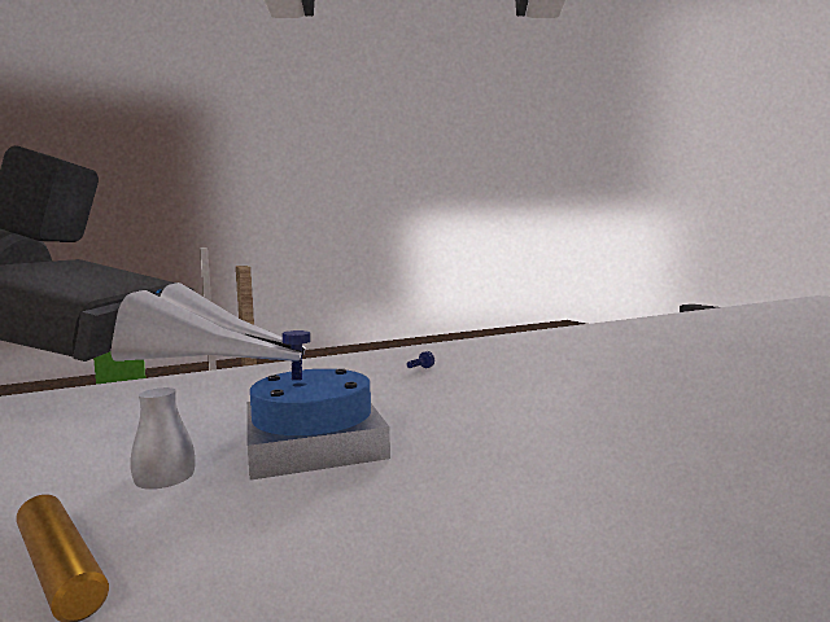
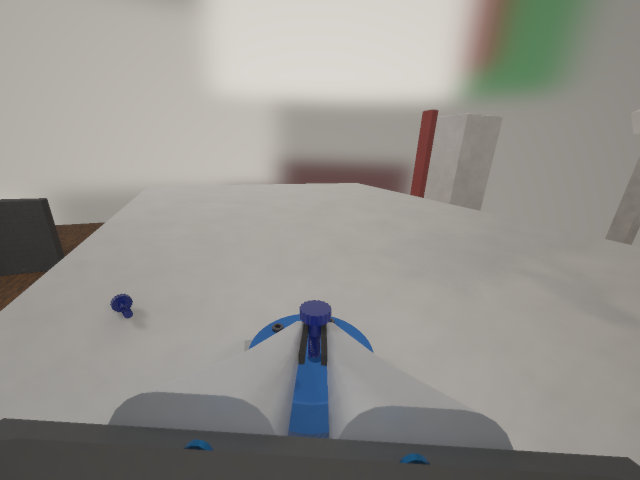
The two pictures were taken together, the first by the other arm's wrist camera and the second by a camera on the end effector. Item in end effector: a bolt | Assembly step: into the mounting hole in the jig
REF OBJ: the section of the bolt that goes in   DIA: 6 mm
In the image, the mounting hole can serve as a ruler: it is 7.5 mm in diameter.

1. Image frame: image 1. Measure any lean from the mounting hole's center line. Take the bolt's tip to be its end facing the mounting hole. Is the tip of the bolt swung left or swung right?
It's swung left.

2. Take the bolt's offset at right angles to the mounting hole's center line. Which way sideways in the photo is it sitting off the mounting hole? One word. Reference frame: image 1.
left

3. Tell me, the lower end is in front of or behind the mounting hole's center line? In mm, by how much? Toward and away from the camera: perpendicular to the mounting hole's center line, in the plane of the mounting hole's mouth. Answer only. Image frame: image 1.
1.0 mm behind

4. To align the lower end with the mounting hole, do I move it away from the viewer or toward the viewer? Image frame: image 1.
toward
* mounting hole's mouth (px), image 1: [299, 384]
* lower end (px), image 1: [296, 379]
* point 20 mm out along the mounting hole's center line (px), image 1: [297, 347]
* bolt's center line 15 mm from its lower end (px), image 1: [296, 351]
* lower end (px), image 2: [313, 354]
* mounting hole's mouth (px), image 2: [315, 357]
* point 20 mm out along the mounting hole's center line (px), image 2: [316, 322]
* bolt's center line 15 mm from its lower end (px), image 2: [314, 327]
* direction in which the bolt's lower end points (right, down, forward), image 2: [-0.03, 0.95, 0.30]
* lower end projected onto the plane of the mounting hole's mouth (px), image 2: [313, 359]
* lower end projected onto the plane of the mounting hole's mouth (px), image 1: [297, 384]

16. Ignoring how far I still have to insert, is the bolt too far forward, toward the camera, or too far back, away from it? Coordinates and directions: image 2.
It's too far forward.

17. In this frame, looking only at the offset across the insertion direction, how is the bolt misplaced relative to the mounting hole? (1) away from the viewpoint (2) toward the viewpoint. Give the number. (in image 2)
2
